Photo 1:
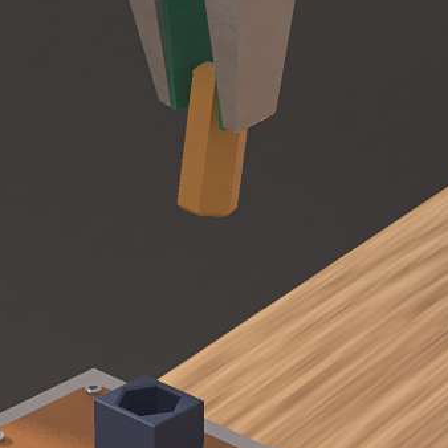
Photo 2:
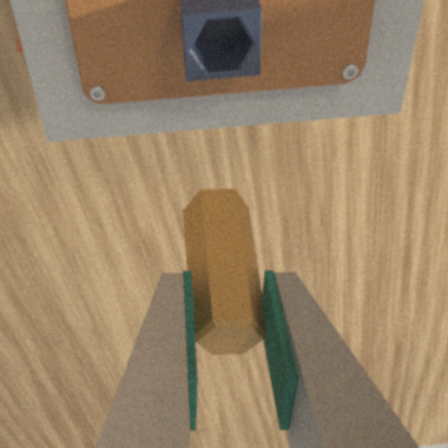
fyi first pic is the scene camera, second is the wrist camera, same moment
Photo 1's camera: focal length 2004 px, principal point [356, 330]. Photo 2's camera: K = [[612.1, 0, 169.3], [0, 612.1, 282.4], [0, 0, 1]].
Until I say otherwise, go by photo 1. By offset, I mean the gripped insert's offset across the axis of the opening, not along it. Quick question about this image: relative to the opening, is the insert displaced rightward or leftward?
It's displaced rightward.

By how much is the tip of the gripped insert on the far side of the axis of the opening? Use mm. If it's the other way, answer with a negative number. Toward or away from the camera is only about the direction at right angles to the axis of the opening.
7.4

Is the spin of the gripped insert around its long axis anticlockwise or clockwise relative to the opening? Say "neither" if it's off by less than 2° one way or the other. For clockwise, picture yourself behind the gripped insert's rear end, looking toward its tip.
Clockwise

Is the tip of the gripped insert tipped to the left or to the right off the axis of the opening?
Left

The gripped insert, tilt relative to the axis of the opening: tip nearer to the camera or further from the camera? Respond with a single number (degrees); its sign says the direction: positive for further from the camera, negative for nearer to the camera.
-7.3

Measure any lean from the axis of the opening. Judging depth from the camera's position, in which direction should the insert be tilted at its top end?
Toward the camera's position
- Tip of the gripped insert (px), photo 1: [206, 209]
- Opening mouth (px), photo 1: [149, 399]
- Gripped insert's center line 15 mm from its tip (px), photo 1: [213, 156]
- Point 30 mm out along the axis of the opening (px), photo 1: [149, 304]
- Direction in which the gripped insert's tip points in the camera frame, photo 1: [-0.14, 0.94, 0.32]
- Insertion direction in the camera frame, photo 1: [-0.05, 0.89, 0.45]
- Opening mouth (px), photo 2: [222, 47]
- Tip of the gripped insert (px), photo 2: [215, 206]
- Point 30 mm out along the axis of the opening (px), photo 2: [231, 97]
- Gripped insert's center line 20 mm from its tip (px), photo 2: [222, 268]
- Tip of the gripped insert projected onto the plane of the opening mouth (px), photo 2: [203, 97]
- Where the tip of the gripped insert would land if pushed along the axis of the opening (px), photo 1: [204, 386]
